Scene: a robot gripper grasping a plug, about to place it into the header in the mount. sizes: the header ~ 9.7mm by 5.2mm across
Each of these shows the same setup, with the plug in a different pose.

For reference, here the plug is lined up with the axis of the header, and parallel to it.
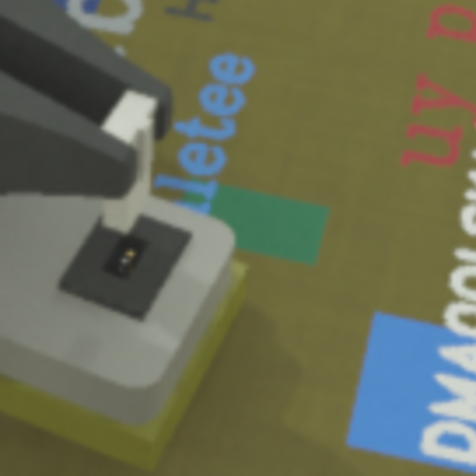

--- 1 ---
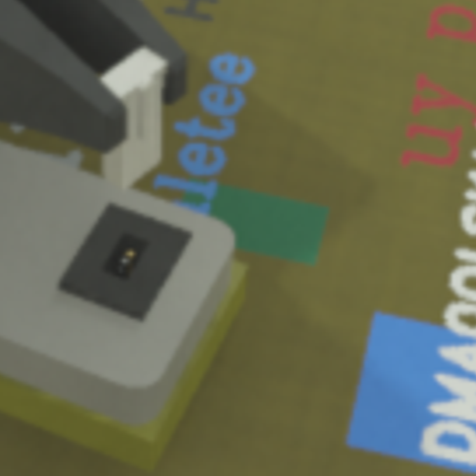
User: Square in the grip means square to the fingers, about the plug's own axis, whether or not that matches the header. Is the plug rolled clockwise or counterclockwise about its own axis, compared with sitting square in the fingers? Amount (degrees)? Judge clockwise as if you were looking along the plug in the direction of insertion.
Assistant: 0.0°
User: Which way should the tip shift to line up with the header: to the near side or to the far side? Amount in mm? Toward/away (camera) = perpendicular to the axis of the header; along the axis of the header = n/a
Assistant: 1.2 mm to the near side
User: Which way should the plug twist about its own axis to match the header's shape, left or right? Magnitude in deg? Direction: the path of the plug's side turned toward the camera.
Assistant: 18.8° right
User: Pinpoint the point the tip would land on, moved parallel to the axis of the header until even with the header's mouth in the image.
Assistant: (129, 251)
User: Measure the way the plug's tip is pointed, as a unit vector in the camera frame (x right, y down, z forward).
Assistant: [-0.04, 0.61, 0.79]

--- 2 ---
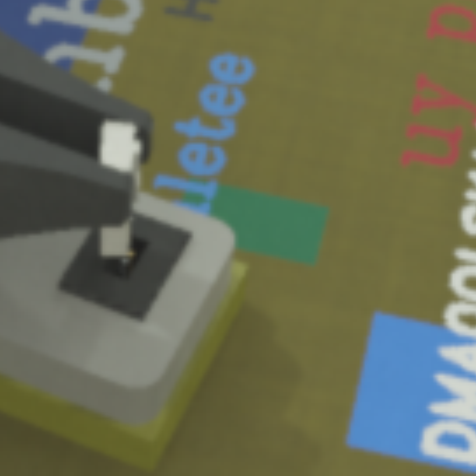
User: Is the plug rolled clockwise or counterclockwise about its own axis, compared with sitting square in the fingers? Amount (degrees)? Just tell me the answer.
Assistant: 10.7° counterclockwise
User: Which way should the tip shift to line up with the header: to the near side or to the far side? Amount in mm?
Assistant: 0.9 mm to the near side
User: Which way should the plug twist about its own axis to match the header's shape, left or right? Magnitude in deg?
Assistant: 22.1° left
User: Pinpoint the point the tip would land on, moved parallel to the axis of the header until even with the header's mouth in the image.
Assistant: (116, 251)
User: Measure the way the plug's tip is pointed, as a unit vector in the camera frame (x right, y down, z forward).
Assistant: [-0.06, 0.63, 0.77]

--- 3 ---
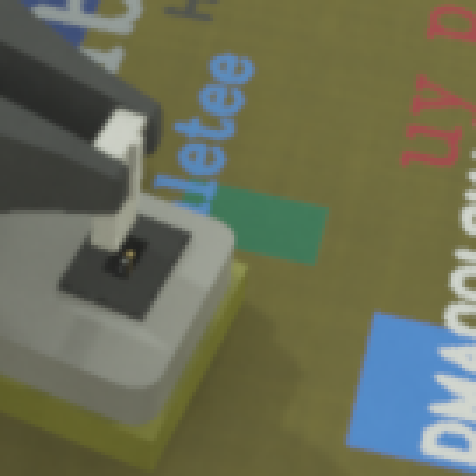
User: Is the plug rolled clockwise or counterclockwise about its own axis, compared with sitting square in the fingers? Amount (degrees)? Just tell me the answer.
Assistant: 0.0°
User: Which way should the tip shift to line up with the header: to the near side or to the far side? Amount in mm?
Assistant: 1.6 mm to the far side
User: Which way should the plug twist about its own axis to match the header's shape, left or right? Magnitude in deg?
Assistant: 1.7° left
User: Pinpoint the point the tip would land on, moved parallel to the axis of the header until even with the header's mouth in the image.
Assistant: (113, 263)
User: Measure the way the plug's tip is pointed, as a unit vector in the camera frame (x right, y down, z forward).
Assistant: [-0.09, 0.67, 0.74]

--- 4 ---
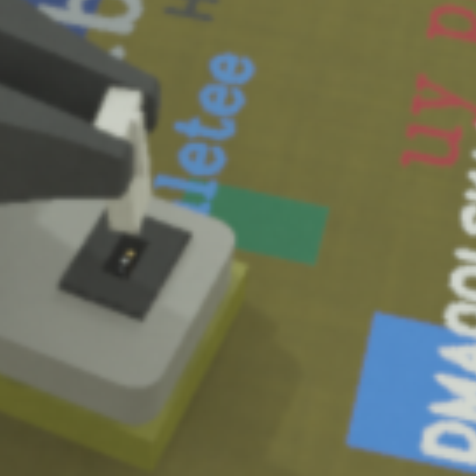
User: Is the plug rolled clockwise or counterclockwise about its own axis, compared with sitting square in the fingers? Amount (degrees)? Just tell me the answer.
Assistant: 1.6° counterclockwise
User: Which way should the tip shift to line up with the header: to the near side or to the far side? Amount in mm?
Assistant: 5.3 mm to the far side
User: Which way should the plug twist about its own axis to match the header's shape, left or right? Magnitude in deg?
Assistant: 9.2° left
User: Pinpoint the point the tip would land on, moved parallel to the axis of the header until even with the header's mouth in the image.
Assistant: (129, 279)
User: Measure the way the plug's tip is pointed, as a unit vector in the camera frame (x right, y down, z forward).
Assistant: [0.06, 0.63, 0.78]

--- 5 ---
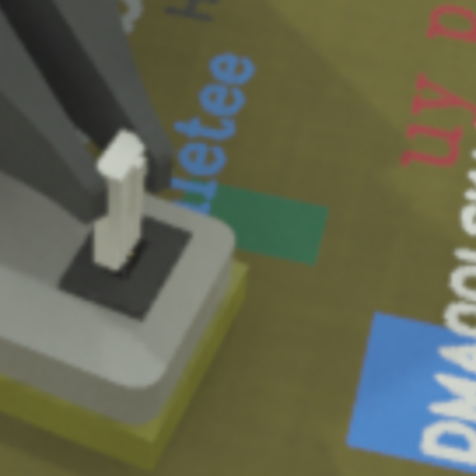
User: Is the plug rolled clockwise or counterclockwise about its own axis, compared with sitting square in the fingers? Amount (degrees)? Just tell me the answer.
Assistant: 31.9° counterclockwise
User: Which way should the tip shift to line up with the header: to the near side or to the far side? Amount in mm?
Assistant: 1.0 mm to the far side
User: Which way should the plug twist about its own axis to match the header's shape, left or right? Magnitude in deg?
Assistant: 1.1° right
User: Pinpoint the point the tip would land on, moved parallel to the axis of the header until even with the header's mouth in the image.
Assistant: (116, 260)
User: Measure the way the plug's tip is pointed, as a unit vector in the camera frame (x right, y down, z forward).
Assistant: [-0.08, 0.66, 0.74]
